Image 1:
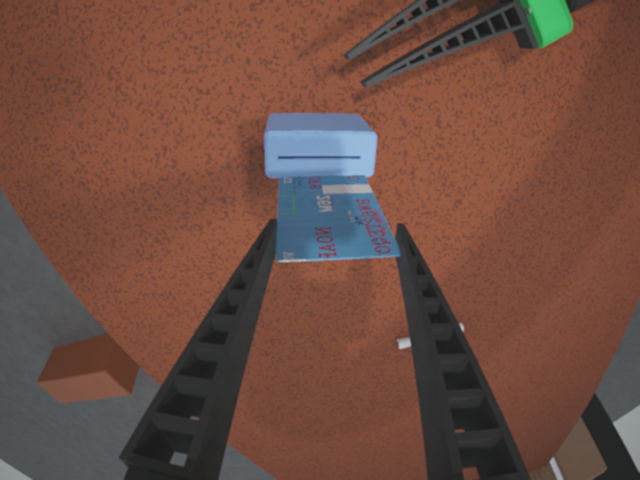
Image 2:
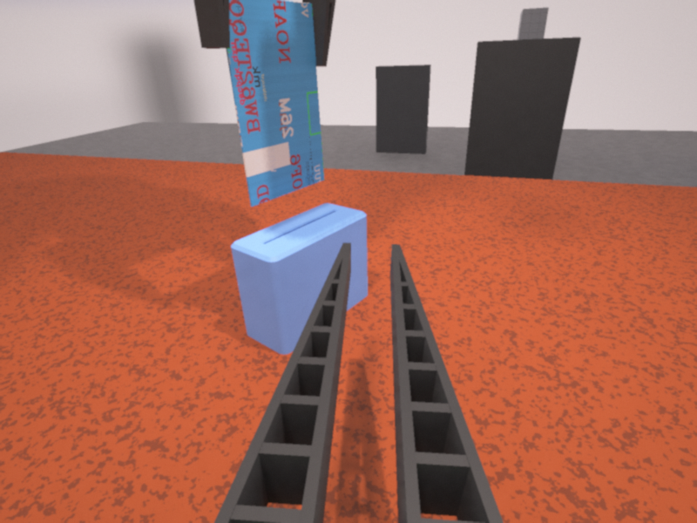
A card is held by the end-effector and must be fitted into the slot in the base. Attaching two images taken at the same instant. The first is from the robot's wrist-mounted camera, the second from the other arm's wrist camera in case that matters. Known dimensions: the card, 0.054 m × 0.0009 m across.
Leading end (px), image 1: (322, 176)
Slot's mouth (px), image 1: (319, 157)
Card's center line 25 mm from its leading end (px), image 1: (326, 194)
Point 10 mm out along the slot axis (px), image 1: (321, 162)
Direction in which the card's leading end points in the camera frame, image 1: [-0.08, -0.55, 0.83]
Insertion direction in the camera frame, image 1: [-0.08, -0.53, 0.84]
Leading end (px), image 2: (290, 192)
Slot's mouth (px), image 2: (302, 224)
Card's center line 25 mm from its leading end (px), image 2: (285, 143)
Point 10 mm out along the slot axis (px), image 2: (301, 207)
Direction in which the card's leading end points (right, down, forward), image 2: [0.04, 0.89, 0.45]
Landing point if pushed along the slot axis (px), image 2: (294, 222)
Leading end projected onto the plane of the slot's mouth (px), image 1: (319, 166)
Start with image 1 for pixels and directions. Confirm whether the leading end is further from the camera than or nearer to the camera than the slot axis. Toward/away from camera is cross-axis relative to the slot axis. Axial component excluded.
Further
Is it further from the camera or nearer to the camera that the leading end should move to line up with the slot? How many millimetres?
6 mm nearer
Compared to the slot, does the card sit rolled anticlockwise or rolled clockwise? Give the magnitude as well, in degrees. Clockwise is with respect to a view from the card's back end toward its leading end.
2 deg anticlockwise
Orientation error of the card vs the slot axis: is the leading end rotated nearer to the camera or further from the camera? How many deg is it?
1 deg nearer
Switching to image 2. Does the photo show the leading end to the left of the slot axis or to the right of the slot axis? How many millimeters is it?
5 mm left
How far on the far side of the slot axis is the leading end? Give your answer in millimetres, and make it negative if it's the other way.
5
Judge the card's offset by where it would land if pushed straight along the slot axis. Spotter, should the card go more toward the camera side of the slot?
Yes
